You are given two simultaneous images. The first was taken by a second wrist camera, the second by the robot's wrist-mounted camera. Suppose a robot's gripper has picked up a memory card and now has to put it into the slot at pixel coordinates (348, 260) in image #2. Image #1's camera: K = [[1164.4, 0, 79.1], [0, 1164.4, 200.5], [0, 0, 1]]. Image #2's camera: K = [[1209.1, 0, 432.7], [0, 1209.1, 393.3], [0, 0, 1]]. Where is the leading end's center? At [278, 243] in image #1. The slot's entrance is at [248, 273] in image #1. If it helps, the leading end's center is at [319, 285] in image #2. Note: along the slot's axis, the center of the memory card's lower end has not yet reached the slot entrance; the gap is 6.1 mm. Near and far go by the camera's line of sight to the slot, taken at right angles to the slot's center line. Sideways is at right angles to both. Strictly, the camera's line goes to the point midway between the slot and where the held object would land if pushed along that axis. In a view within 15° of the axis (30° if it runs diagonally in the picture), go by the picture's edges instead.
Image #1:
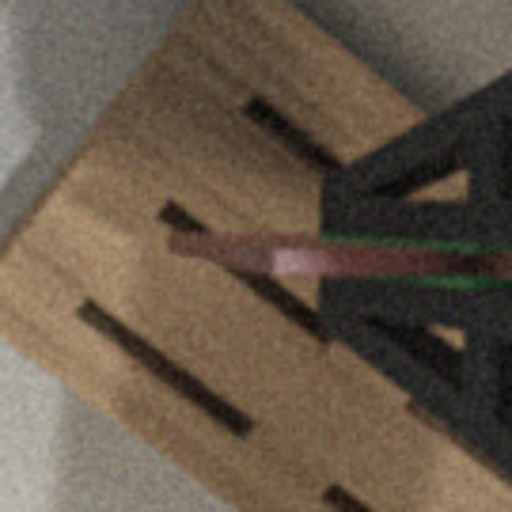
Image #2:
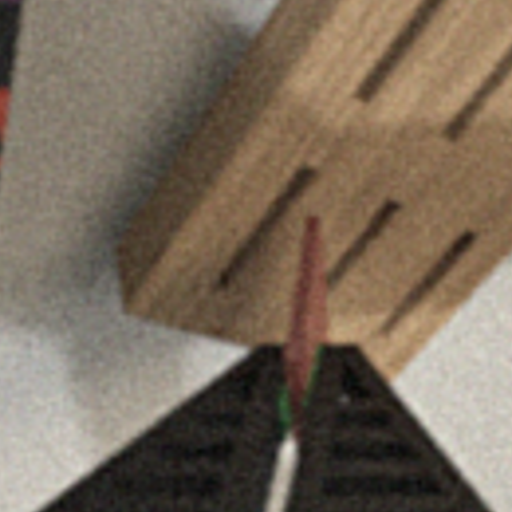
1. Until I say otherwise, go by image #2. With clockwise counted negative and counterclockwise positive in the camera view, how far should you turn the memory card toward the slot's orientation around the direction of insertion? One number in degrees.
-35.9°
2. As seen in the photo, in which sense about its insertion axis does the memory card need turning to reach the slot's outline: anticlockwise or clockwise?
clockwise
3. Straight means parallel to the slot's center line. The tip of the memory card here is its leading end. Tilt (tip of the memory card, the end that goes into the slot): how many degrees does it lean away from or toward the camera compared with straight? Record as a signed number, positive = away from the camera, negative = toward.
13.2°
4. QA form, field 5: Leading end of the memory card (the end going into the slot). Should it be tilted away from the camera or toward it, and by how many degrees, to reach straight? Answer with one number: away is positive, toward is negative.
-13.2°
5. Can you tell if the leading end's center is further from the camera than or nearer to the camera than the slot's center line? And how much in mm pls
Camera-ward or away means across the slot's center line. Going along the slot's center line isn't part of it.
nearer, 2.9 mm
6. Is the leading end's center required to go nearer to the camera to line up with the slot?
no
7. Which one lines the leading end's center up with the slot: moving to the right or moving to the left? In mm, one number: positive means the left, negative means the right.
-5.1
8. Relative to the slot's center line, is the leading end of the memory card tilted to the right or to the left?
right
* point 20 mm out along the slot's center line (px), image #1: [273, 340]
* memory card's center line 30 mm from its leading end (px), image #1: [408, 261]
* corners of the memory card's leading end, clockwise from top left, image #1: [167, 232], [386, 234], [386, 254], [167, 252]
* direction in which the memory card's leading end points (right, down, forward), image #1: [-0.18, -0.01, 0.98]
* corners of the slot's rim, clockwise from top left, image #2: [388, 200], [402, 206], [311, 316], [297, 312]
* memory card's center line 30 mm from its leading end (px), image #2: [301, 425]
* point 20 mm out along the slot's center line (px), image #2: [377, 360]
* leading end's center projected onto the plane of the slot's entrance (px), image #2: [311, 256]
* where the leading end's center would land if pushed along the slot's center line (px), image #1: [270, 227]
